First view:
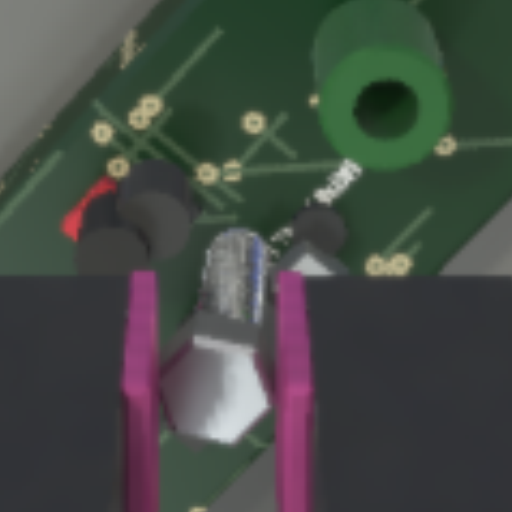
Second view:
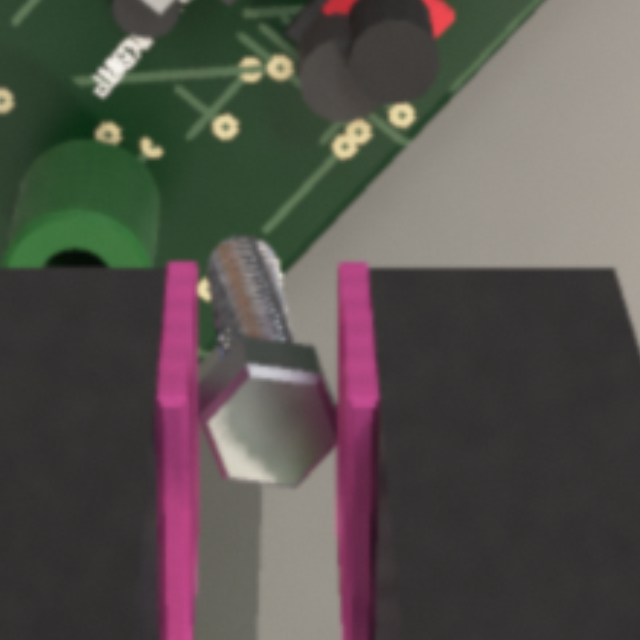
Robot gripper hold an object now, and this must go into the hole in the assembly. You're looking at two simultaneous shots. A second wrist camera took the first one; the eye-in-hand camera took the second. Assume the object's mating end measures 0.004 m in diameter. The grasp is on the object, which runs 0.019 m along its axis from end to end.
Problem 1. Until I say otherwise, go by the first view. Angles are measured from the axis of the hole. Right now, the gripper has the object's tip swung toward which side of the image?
Right

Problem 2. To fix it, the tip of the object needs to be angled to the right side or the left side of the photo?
It needs to be angled to the left side.

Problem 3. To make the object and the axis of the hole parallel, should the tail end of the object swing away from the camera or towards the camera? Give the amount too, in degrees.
1° away

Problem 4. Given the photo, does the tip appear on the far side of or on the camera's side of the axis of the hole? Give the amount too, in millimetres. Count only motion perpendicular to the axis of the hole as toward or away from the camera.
4.7 mm to the far side

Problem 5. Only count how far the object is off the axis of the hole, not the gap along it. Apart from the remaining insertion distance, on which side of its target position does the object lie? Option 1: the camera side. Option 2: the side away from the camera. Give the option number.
2
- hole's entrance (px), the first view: (386, 109)
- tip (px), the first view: (239, 256)
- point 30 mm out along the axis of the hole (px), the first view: (426, 297)
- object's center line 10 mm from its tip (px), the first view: (226, 323)
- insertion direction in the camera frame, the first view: [0.00, -0.34, 0.94]
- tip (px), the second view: (241, 267)
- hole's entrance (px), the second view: (75, 282)
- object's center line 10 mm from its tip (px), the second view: (256, 347)
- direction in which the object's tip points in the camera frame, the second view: [-0.09, -0.34, 0.94]
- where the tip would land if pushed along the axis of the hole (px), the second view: (243, 190)
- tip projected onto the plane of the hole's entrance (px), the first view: (238, 191)

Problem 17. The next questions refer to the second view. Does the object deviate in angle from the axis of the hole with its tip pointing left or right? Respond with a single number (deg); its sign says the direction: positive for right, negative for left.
-5

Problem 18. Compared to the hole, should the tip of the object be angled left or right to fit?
Right.
